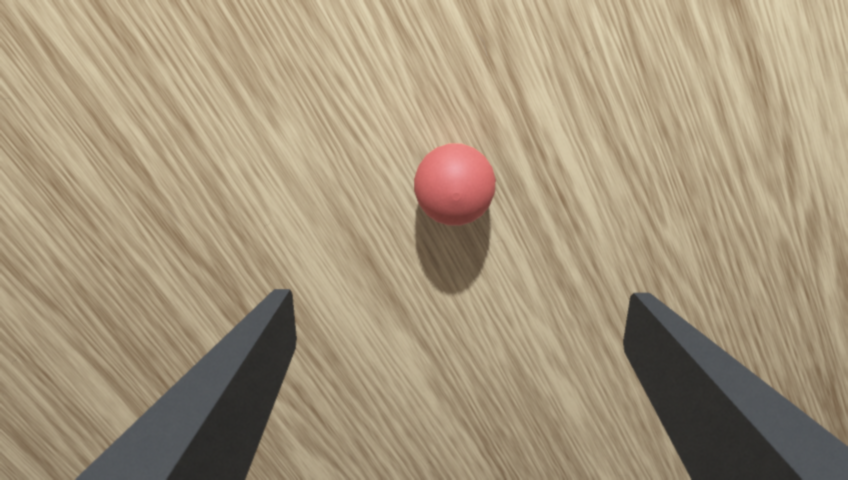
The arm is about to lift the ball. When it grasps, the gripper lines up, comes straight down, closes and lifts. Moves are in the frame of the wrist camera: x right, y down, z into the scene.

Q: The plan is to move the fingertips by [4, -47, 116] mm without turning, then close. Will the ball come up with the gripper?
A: Yes.

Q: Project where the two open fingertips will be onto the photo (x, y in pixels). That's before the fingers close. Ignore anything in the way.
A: [365, 176] and [538, 177]

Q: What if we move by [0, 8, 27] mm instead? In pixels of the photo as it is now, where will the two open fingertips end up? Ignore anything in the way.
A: [317, 329] and [591, 332]

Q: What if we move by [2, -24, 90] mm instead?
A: [353, 226] and [547, 228]

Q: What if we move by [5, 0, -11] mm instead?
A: [303, 324] and [666, 328]

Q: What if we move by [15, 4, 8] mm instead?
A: [360, 325] and [672, 328]

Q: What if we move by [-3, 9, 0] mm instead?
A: [281, 353] and [612, 357]

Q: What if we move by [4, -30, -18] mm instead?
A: [292, 180] and [679, 183]

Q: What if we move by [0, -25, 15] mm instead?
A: [308, 214] and [604, 217]
